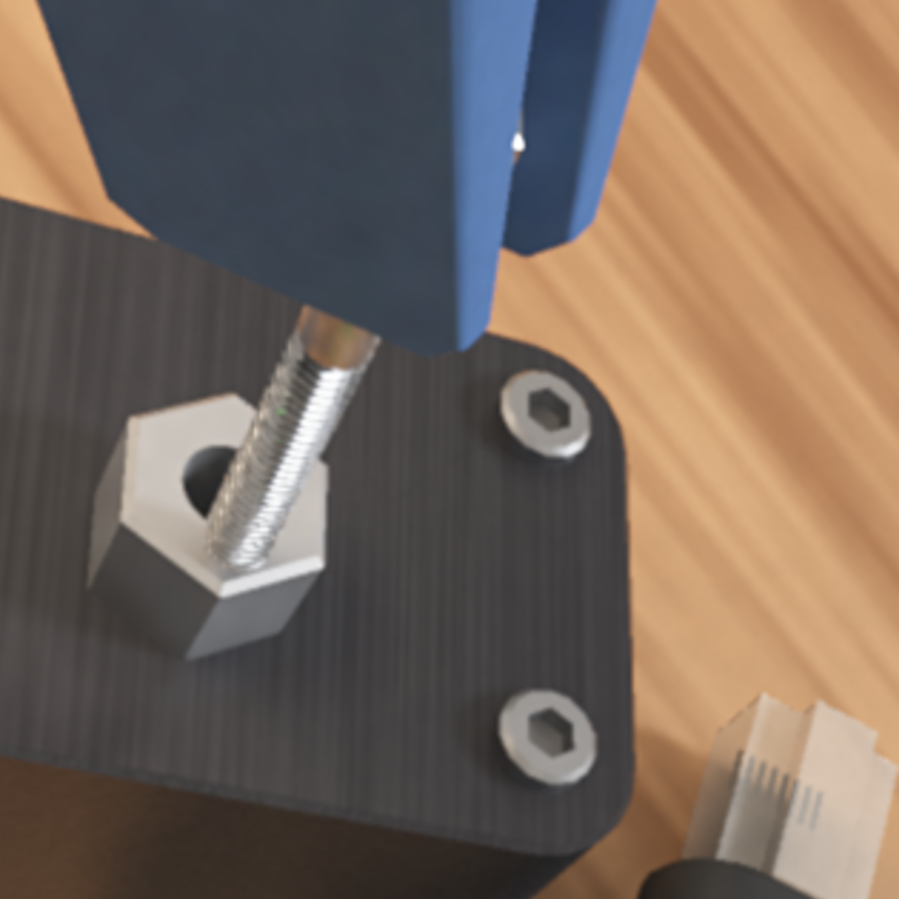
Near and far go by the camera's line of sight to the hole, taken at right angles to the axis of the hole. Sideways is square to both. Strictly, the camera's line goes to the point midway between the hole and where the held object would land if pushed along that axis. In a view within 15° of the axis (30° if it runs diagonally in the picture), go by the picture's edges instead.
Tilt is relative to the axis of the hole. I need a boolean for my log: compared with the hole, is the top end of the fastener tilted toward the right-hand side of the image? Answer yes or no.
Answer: no
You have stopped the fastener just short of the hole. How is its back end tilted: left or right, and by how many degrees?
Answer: Left, 3°
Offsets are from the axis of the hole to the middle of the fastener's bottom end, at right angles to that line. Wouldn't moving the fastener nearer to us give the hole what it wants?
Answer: No
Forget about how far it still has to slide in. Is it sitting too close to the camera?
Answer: Yes
